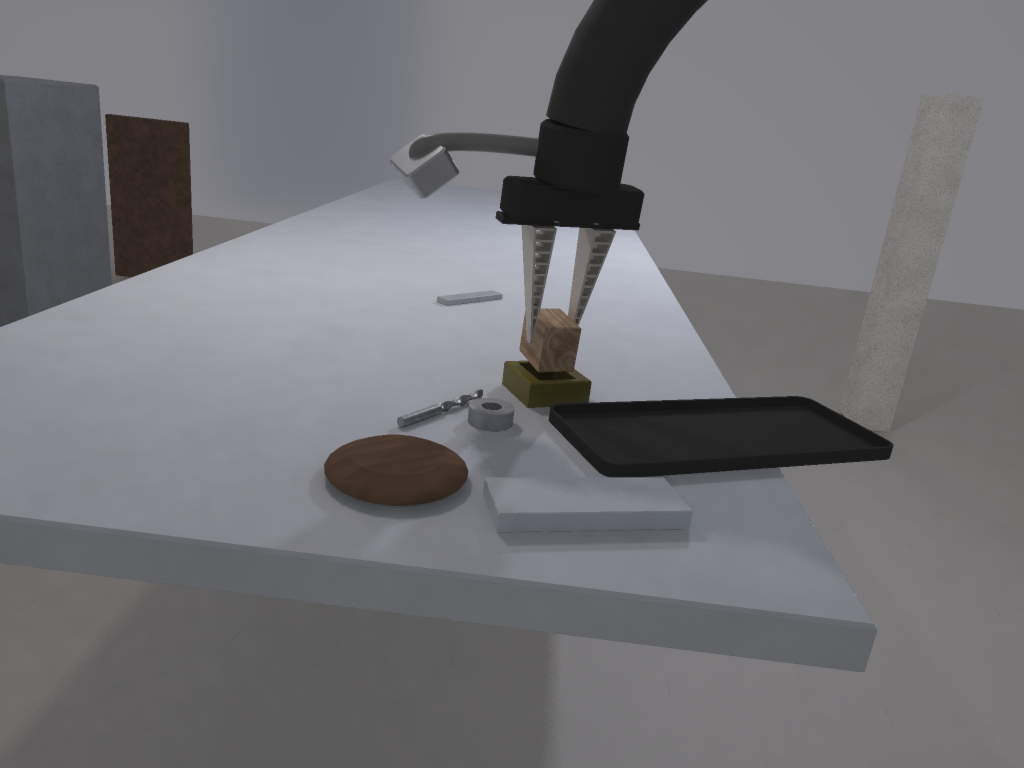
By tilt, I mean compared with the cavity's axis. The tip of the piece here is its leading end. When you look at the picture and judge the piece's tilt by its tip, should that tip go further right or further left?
The tip should go further right.
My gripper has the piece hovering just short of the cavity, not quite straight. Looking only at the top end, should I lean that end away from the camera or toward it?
Away from the camera.
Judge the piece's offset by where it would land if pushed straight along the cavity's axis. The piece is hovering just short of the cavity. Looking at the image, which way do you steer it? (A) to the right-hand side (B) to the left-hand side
A
